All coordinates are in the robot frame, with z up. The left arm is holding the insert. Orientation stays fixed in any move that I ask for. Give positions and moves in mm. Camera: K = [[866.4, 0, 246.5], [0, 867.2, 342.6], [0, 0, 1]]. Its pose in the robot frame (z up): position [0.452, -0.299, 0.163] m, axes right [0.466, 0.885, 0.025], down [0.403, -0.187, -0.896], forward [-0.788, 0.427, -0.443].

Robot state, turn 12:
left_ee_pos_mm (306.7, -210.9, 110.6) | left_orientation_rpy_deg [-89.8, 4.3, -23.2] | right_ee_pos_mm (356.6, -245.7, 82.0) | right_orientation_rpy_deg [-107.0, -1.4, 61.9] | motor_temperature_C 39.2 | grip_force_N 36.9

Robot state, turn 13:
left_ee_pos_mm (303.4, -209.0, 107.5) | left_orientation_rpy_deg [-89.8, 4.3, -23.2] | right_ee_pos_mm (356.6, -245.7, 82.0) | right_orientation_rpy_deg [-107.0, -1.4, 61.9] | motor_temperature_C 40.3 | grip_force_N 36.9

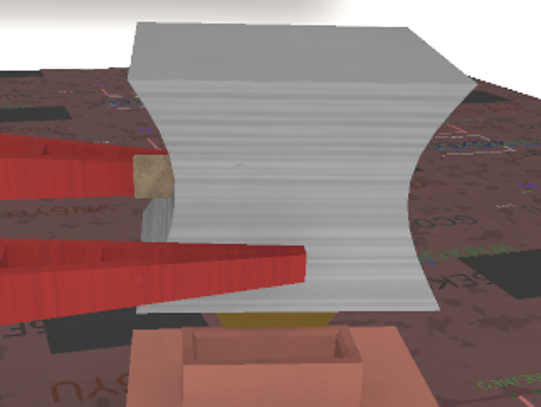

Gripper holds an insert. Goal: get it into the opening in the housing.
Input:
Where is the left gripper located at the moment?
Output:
(303.4, -209.0, 107.5)
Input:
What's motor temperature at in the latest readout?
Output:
40.3 C
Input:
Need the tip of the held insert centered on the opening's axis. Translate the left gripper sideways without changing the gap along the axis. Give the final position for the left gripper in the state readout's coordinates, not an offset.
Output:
(308.2, -212.5, 107.5)
